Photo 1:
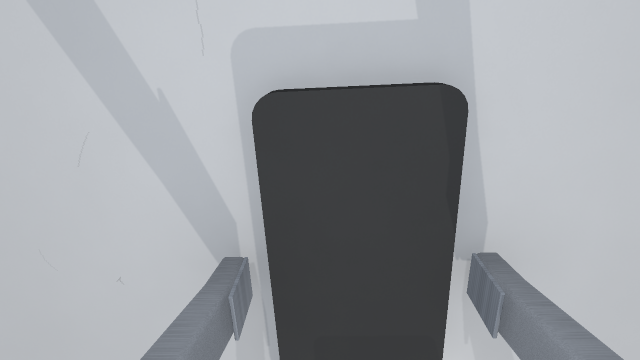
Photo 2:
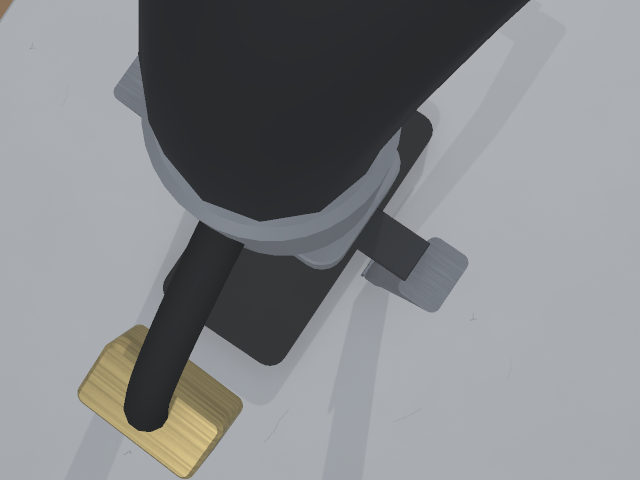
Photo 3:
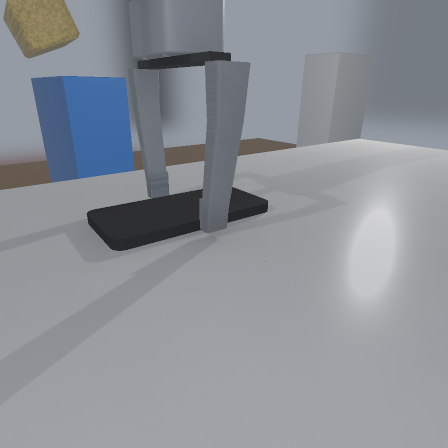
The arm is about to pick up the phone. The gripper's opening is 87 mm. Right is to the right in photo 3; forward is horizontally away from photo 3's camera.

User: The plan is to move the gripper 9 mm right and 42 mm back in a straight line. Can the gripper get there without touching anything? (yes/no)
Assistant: no
